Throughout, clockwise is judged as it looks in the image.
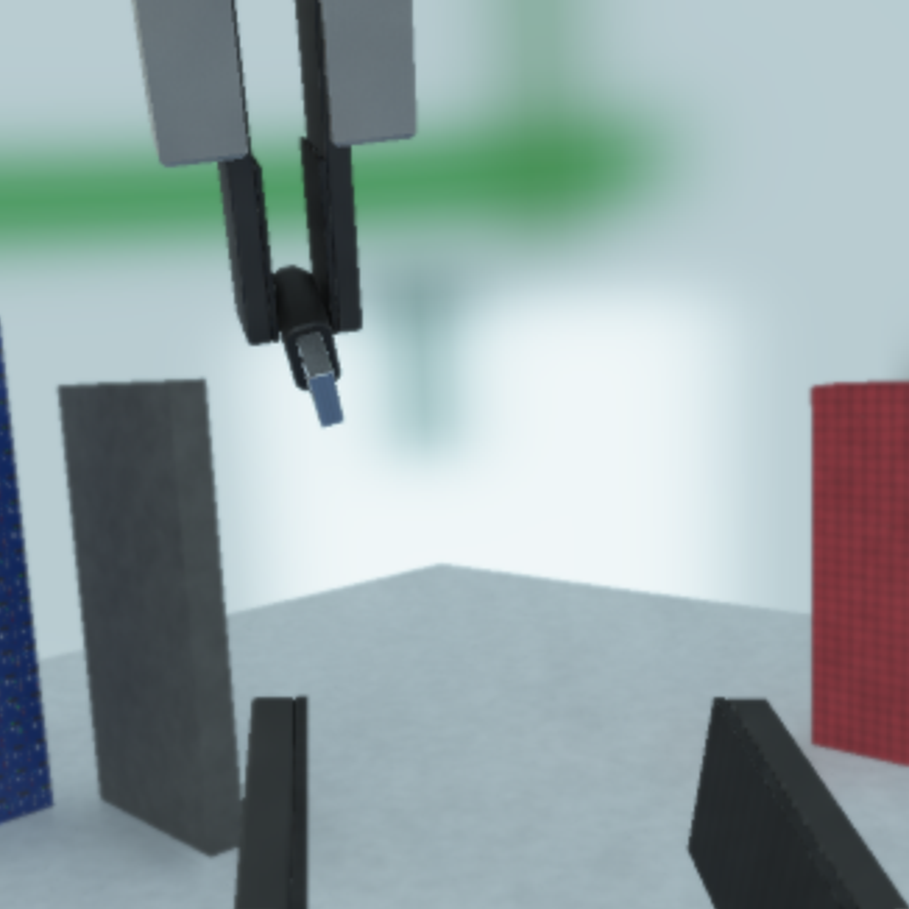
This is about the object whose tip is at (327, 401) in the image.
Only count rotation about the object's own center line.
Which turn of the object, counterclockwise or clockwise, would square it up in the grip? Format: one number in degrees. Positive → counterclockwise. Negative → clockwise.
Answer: -9
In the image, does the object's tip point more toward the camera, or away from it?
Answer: toward
